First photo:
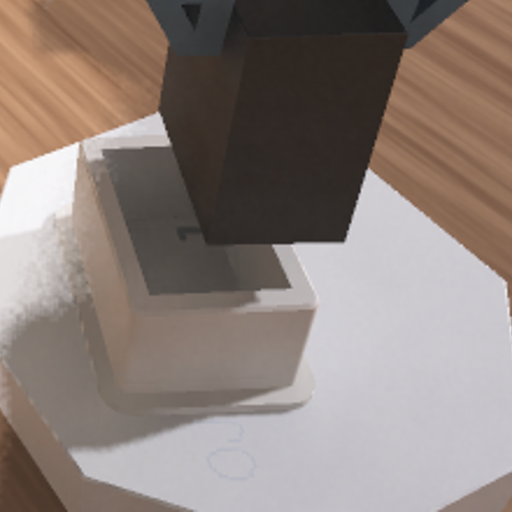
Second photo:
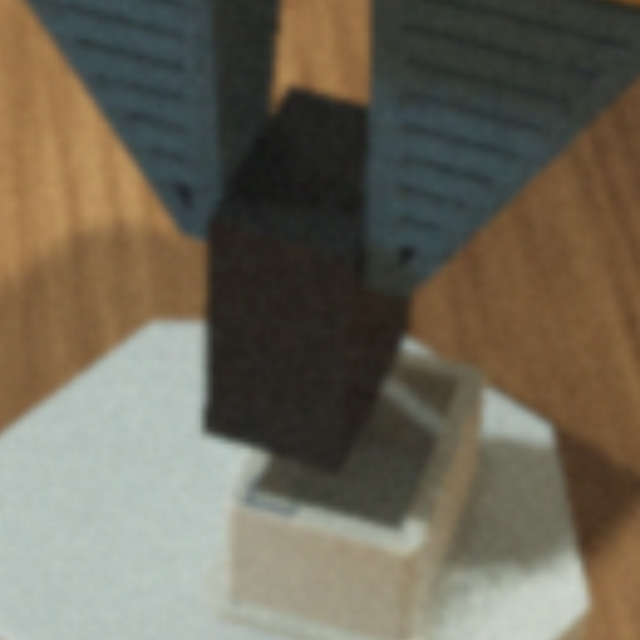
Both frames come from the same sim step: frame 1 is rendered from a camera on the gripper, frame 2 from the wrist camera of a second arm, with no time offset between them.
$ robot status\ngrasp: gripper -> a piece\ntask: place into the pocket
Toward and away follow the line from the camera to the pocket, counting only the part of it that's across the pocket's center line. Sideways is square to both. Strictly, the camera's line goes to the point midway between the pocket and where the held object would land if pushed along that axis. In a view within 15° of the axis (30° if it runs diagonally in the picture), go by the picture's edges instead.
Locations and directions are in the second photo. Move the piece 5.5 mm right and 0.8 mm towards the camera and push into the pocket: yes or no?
No. Roll the piece 2° counterclockwise, as seen from its rear end. Then make that move, and slide it straight in.
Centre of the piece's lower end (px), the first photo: (244, 171)
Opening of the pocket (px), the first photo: (189, 214)
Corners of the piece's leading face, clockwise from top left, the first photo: (158, 109), (278, 106), (344, 243), (206, 245)
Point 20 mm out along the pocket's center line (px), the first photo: (214, 82)
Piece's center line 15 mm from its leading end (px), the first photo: (267, 69)
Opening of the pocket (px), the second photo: (360, 433)
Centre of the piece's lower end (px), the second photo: (308, 382)
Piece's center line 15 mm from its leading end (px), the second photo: (314, 272)
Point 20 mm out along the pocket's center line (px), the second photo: (371, 288)
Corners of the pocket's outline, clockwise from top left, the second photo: (321, 342), (462, 378), (401, 531), (252, 491)
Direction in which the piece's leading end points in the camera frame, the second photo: [-0.03, 0.77, 0.64]
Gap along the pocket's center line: 5.9 mm
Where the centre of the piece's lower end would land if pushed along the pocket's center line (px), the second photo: (305, 423)
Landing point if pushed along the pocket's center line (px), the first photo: (236, 207)

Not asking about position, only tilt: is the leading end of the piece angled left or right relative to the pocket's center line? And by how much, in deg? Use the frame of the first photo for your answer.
0°
